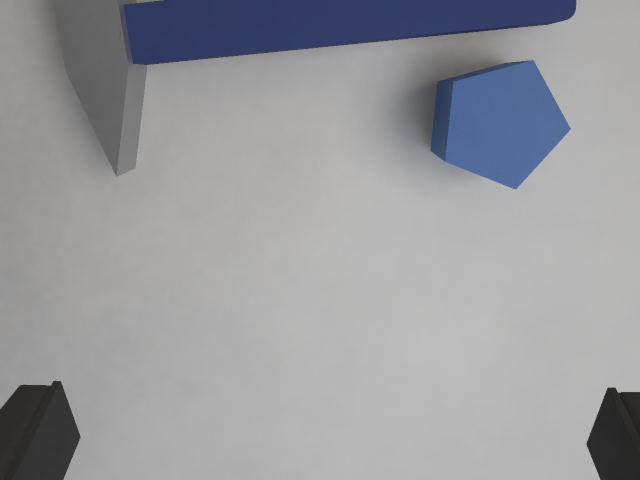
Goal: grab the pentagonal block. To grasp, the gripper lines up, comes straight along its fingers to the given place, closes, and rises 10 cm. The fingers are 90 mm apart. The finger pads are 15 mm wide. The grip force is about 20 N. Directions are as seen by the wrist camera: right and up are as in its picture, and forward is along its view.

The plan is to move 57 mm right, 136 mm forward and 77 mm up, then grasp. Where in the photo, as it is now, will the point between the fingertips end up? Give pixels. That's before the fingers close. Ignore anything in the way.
(469, 120)

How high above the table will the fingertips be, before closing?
14 mm

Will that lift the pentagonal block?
Yes

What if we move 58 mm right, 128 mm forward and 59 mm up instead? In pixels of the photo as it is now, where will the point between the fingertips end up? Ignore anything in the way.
(478, 162)

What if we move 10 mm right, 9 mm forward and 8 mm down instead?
(386, 439)

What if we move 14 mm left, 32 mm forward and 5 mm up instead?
(265, 349)
